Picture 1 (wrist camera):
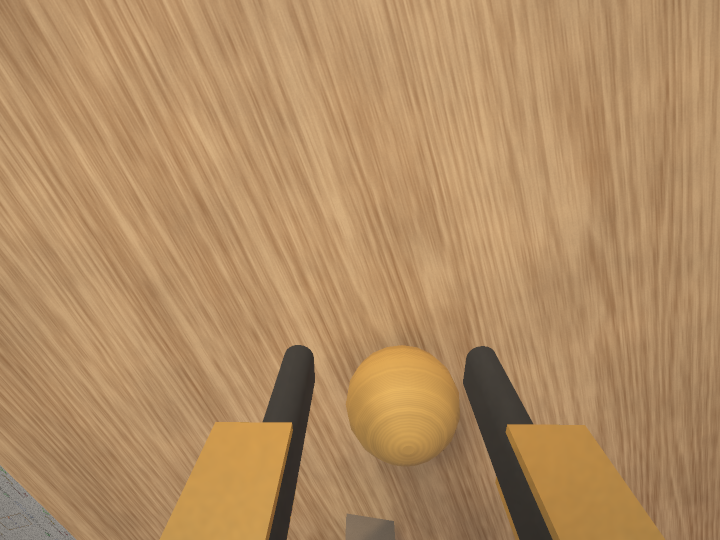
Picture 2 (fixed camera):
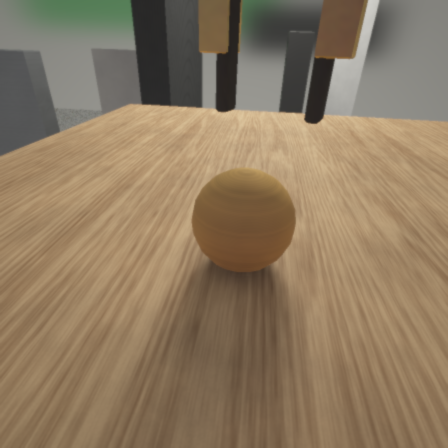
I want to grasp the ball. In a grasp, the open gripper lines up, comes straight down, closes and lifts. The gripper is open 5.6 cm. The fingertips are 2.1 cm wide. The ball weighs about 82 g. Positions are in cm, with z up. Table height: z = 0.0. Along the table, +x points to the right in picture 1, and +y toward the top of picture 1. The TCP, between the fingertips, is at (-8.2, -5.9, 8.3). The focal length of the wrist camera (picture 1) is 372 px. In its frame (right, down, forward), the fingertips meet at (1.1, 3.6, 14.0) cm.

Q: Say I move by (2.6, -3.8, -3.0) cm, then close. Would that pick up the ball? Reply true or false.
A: false
